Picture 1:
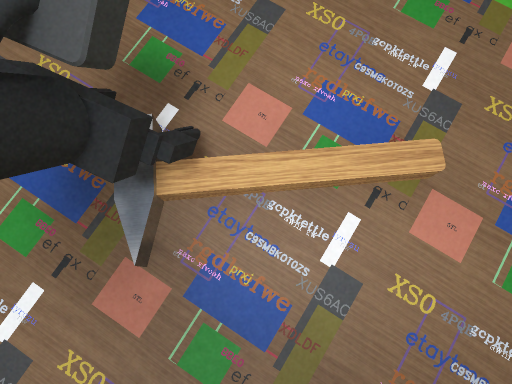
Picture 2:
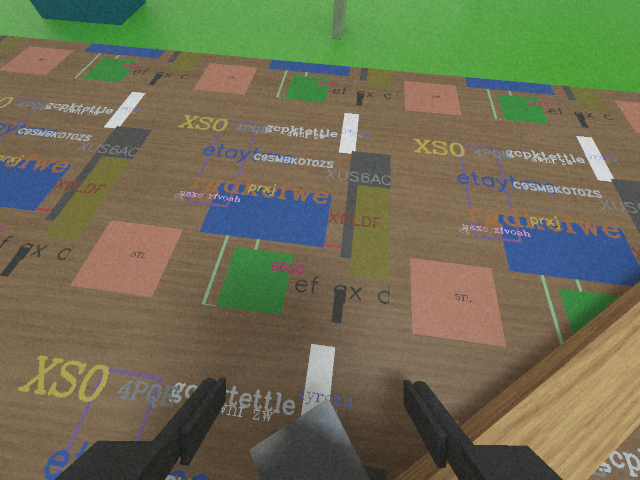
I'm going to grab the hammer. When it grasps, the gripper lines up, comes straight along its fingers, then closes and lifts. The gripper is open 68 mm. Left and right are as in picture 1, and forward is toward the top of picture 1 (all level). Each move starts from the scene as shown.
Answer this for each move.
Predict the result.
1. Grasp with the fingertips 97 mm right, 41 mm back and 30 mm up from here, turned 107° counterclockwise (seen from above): The fingers miss it, and close on air.
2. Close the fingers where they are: It slips out of the fingers as they lift.
